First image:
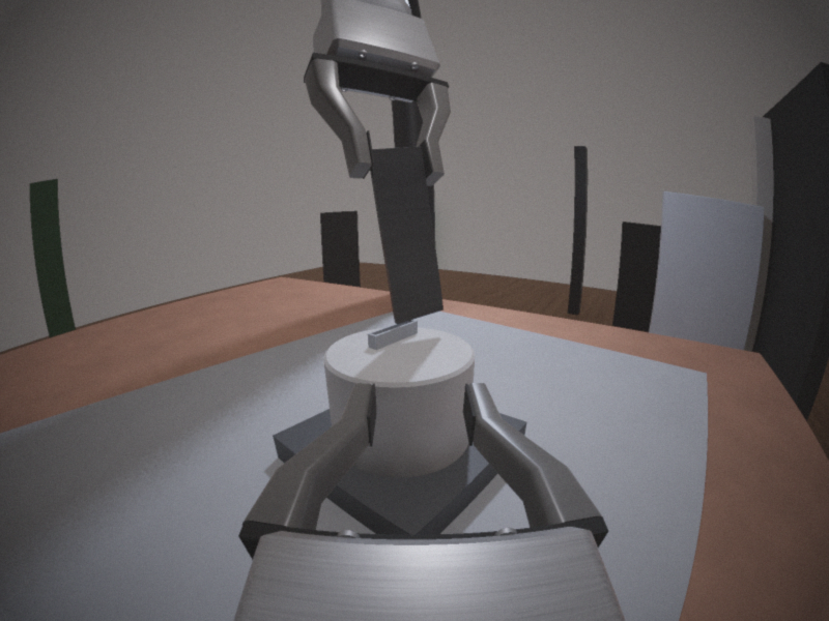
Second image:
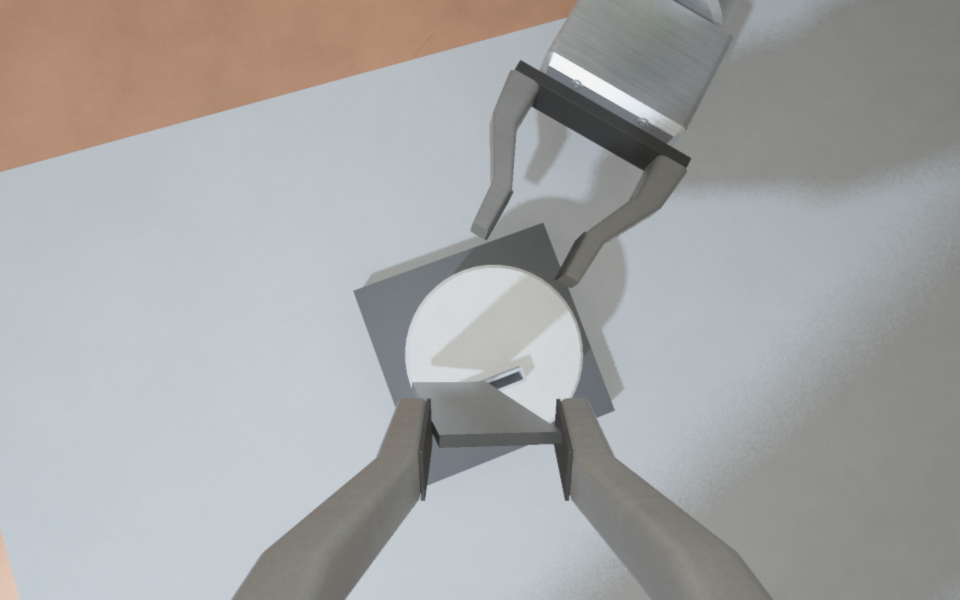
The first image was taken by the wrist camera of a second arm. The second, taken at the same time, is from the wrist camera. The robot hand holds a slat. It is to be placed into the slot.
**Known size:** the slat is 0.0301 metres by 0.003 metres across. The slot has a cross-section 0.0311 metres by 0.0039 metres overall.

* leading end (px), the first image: (419, 316)
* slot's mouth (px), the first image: (393, 326)
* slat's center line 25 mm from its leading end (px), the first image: (413, 272)
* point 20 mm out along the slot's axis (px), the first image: (392, 290)
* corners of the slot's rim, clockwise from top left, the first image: (370, 333), (409, 319), (414, 320), (375, 335)
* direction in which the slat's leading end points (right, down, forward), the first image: [0.14, 0.94, 0.29]
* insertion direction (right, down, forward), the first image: [0.01, 0.96, 0.29]
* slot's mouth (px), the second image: (487, 388)
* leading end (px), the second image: (449, 385)
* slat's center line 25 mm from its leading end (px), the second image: (458, 395)
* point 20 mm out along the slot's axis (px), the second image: (491, 392)
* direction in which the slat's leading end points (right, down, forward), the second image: [-0.19, 0.02, 0.98]
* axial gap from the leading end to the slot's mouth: 3.7 mm
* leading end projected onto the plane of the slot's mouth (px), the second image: (449, 384)
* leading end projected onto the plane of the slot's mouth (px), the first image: (420, 323)

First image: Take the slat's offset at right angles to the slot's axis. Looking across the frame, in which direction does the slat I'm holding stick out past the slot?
To the right.

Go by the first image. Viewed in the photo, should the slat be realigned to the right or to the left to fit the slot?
Left

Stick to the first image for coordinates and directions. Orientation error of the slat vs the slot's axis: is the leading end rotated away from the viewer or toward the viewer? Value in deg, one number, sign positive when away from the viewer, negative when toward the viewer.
0.2

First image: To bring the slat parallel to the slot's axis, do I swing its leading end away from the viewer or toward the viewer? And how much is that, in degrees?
0.2° toward

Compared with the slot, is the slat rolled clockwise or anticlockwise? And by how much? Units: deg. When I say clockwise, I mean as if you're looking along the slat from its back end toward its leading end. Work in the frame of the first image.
21.1° clockwise

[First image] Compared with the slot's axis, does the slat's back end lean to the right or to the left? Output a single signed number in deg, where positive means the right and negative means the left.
-7.5

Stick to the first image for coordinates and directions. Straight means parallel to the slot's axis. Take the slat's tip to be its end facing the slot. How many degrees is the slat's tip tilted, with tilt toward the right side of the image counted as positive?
7.5°

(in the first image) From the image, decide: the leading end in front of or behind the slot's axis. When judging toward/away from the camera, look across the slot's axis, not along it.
behind

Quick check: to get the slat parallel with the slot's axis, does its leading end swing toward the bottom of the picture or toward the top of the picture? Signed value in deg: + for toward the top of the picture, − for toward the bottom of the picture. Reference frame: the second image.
-3.4

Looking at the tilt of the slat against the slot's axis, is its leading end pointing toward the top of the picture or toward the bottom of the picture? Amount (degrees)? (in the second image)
3.4° up

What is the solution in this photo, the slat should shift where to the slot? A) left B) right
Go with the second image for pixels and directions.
B

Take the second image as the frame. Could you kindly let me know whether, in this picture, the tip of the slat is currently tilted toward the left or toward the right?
The tip is tilted toward the left.

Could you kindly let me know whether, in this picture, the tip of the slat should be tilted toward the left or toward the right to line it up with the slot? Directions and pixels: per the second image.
The tip should be tilted toward the right.
